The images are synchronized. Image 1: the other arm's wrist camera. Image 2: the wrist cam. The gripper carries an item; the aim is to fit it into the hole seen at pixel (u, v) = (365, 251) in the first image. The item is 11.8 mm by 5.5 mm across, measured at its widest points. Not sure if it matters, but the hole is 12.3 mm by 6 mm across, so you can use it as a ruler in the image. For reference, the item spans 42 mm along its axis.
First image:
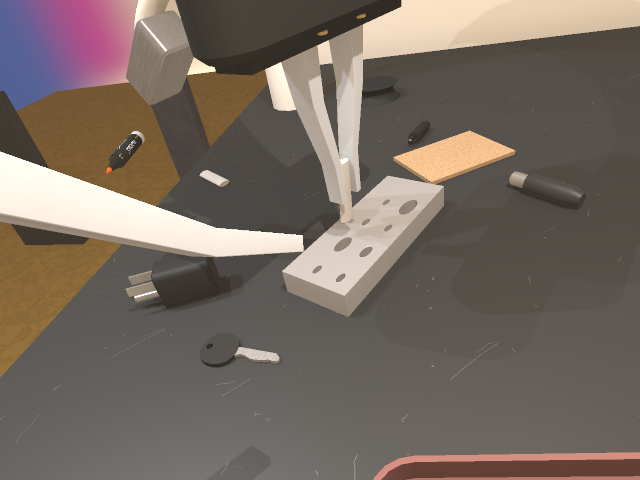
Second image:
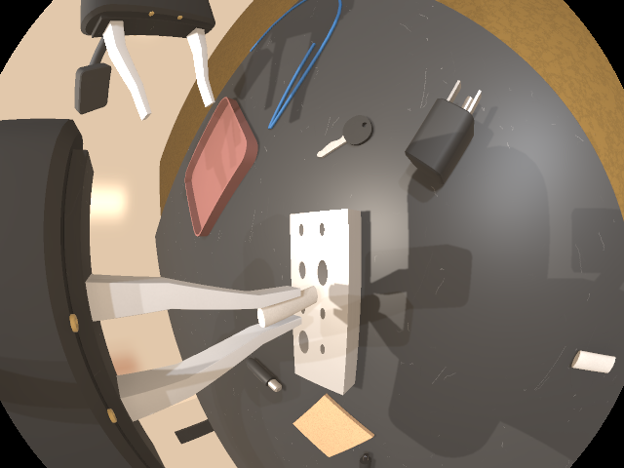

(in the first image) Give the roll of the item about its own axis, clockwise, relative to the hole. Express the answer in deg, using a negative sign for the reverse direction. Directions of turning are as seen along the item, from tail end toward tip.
0

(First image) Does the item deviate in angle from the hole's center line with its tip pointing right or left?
Left

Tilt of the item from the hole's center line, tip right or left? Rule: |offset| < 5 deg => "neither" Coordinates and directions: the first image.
neither

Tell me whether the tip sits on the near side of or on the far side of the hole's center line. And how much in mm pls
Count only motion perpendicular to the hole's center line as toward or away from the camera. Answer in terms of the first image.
21.9 mm to the far side

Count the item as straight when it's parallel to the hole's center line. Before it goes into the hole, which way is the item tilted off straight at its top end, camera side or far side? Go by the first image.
Far side

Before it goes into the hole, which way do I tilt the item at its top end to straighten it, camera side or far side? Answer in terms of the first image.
Camera side

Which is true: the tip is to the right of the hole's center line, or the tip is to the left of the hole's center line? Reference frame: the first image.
Left

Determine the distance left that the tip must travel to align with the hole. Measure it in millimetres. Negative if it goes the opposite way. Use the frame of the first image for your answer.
-9.5
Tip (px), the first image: (347, 219)
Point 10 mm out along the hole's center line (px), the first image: (364, 238)
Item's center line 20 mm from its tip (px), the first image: (344, 193)
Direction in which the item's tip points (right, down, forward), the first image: [0.10, 0.84, 0.53]
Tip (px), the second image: (314, 294)
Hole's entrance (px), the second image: (302, 270)
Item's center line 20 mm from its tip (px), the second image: (292, 304)
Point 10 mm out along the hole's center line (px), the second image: (292, 272)
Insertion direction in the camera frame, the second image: [0.65, -0.02, 0.76]
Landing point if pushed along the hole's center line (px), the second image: (325, 290)
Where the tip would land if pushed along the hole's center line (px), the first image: (349, 234)

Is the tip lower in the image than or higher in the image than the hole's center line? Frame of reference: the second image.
Lower
